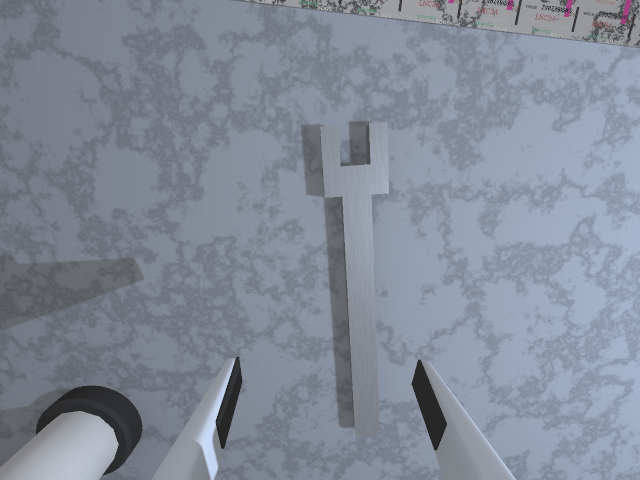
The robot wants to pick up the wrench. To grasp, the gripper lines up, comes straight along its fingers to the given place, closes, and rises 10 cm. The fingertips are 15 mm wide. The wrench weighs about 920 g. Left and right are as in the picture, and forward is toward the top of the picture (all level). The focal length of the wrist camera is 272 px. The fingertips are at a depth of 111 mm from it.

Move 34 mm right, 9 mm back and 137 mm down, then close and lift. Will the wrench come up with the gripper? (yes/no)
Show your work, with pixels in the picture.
Open fingertips: (319, 279) and (397, 281)
Their height above the table: 7 mm
Way in: clear.
The fingers overlap it by 9 mm from their tips.
Width at the pads: 25 mm
Once gripped, the pads press on it about 5° from head-on.
Weight: about 920 g
Center of mass: (359, 280)
The pads can hold that.
Answer: yes

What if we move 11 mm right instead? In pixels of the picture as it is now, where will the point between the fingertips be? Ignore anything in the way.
(354, 370)

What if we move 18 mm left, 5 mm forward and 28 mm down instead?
(290, 324)
